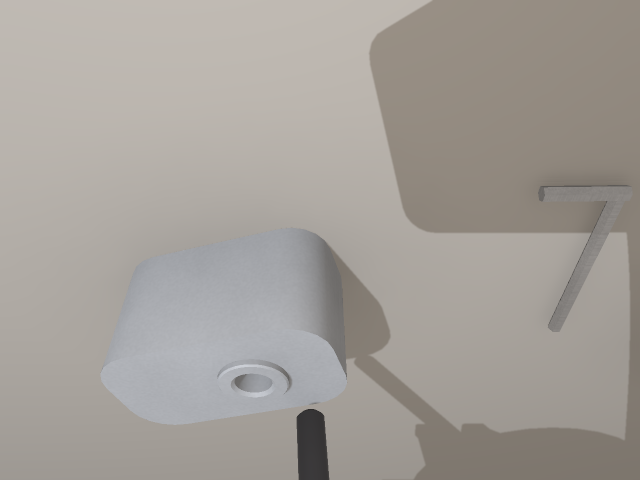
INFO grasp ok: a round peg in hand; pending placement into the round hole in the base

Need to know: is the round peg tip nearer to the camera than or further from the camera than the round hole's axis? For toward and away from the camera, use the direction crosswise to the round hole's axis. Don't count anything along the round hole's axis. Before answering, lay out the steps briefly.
Tip at (310, 414), round hole at (253, 385)
Gap along the axis ≈ 1.4 mm
Pushed straight in, it lands at (310, 409)
Its miss has a component of 21.7 px further from the camera
Scale that way ≈ 2.2 px/mm
Offset = 21.7 / 2.2 = 9.9 mm
=> further
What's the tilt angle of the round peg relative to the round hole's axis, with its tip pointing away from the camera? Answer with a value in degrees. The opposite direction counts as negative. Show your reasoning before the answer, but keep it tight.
If it were straight, the round peg would be seen about 62° from end-on
It's seen about 57° from end-on
Its tail end leans 62 - 57 = 5° nearer to the camera, so its tip points further from the camera
=> 5
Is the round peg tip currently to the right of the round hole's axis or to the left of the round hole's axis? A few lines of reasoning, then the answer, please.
Tip at (310, 414), round hole at (253, 385)
Gap along the axis ≈ 1.4 mm
Pushed straight in, it lands at (310, 409)
Its miss has a component of 58.0 px to the right
Scale that way ≈ 4.29 px/mm
Offset = 58.0 / 4.29 = 13.5 mm
=> right
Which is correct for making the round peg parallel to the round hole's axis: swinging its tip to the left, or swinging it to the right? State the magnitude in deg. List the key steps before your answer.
Tip at (310, 414)
10 mm back along its center line: (312, 454)
If it were straight, that would be at (310, 456)
The difference has a component of 2.1 px to the right
At about 4.45 px/mm, that's 2.1 / 4.45 = 0.5 mm
Its tail end leans asin(0.5 / 10) = 3° that way, so its tip points to the left
=> 3° right
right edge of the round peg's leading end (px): (319, 414)
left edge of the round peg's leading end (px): (300, 414)
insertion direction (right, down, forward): [-0.01, -0.69, 0.73]
